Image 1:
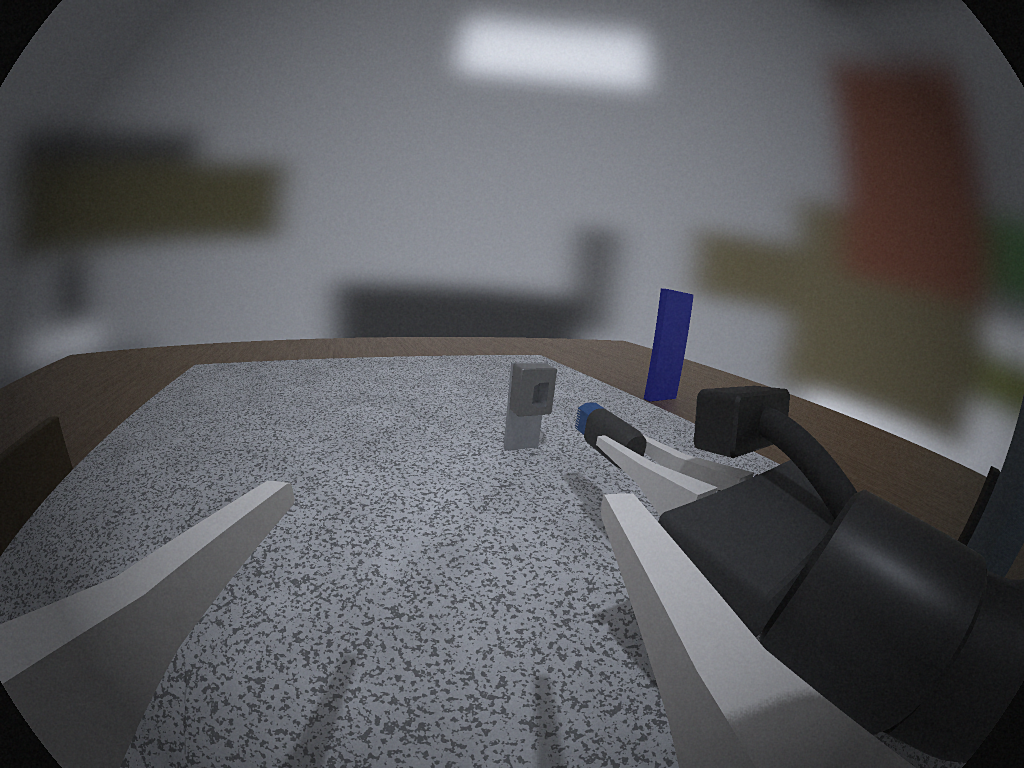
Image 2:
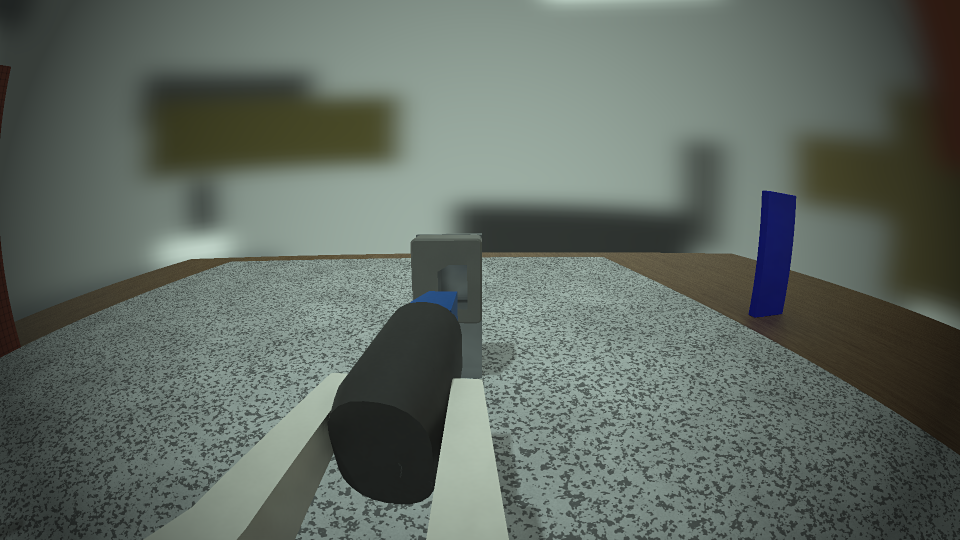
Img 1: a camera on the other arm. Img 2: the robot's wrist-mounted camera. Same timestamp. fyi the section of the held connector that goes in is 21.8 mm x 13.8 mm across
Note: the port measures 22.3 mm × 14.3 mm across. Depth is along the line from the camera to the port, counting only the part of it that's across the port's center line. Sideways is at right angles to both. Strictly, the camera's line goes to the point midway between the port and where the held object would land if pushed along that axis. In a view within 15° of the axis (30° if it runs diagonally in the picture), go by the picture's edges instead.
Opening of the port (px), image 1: (540, 395)
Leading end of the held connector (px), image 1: (584, 417)
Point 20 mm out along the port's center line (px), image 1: (551, 402)
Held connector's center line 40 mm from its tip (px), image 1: (617, 441)
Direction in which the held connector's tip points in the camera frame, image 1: [-0.36, -0.31, 0.88]
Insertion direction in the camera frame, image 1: [-0.39, -0.28, 0.88]
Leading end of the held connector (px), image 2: (435, 325)
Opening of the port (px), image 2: (452, 287)
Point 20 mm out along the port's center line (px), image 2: (449, 299)
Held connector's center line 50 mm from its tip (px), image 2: (392, 431)
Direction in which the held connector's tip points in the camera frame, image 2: [0.04, -0.23, 0.97]
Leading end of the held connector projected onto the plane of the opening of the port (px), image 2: (452, 276)
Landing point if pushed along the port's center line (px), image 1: (540, 389)
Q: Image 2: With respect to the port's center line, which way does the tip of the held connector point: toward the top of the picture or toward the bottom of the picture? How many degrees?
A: Up, 1°
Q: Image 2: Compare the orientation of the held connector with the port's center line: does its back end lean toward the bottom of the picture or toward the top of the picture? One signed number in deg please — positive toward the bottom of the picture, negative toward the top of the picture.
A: 1
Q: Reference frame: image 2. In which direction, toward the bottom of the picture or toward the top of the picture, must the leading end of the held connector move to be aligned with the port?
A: Down
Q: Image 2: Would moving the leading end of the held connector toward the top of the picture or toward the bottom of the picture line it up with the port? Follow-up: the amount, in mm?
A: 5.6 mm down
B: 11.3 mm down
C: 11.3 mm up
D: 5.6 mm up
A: A
